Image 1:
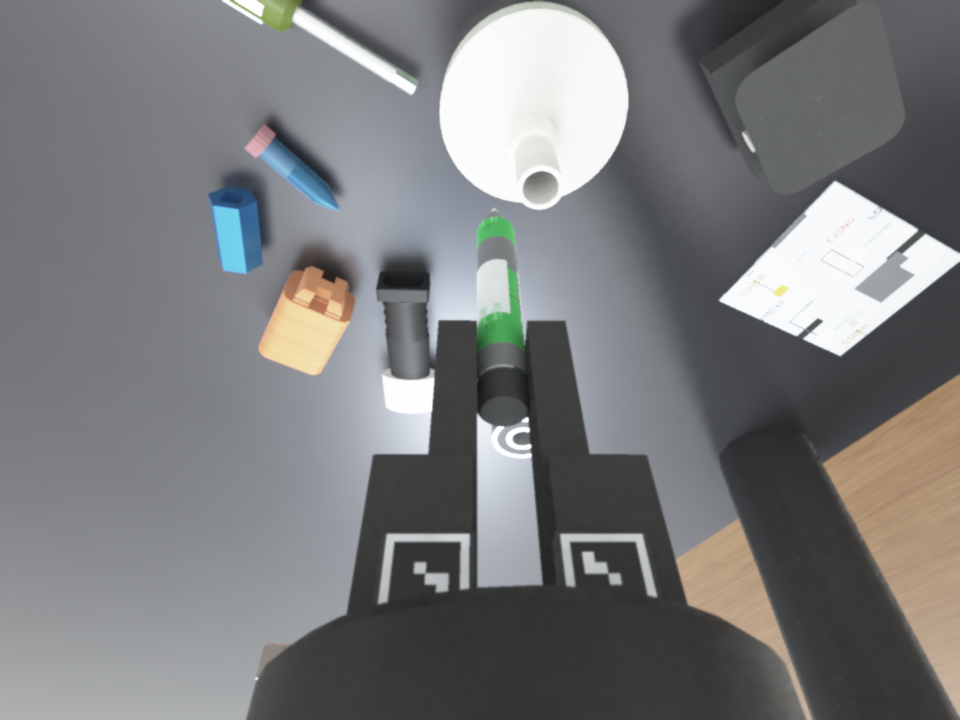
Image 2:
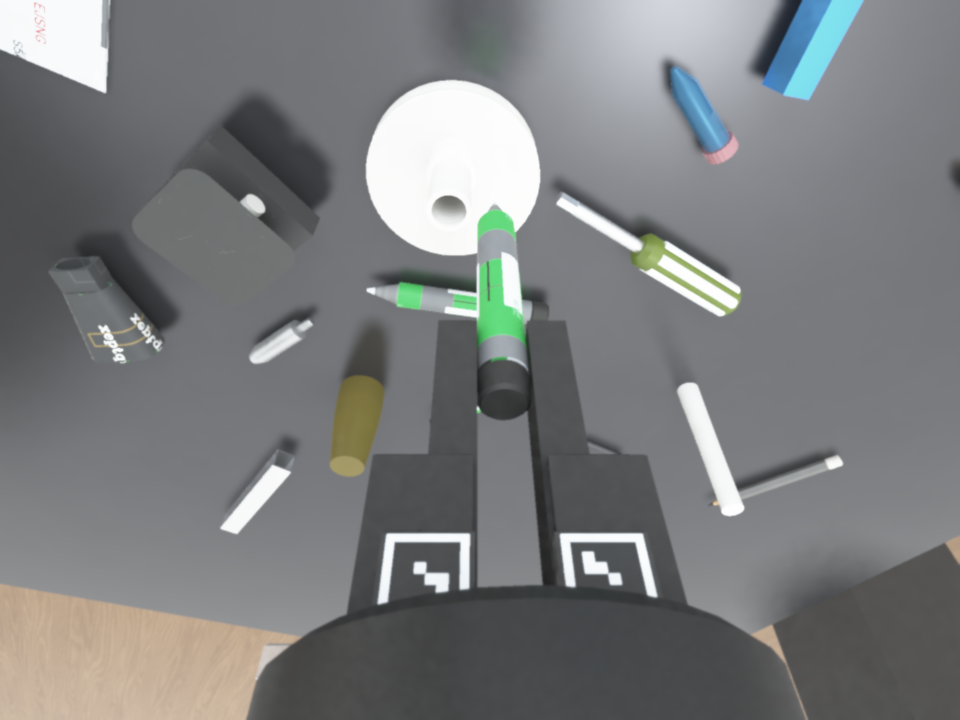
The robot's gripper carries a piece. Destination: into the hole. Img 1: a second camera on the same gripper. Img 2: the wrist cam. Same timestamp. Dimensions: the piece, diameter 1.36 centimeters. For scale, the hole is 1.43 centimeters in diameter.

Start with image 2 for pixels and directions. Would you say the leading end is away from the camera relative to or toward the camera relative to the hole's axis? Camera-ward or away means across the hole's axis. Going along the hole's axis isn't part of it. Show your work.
Image 2: leading end at (494, 203), hole at (448, 211)
Image 1: leading end at (494, 209), hole at (540, 188)
Let g be the gap along the axis, d the offset away from image 2's camera, and s the offset to the right in image 2
s ≈ 17.8 mm
In image 2 it looks -4.4 mm out along the axis: 0.48 g + 0.88 d - 0.07 s = -4.4
In image 1 it looks 4.0 mm out along the axis: 0.45 g - 0.86 d - 0.23 s = 4.0
Solving: g = 5.5 mm, d = -6.6 mm
Answer: toward
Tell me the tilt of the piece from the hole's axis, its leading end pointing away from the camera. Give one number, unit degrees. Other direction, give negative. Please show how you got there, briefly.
Leading end at (494, 203)
50 mm back along its center line: (498, 279)
If it were straight, that would be at (498, 279)
The difference has a component of 0.0 px toward the camera
At about 2.59 px/mm, that's 0.0 / 2.59 = 0.0 mm
Its back end leans asin(0.0 / 50) = 0° that way
Answer: 0
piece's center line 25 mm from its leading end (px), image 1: (495, 244)
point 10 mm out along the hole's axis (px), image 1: (542, 200)
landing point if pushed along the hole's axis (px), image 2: (494, 196)
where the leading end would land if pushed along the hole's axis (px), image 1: (494, 203)
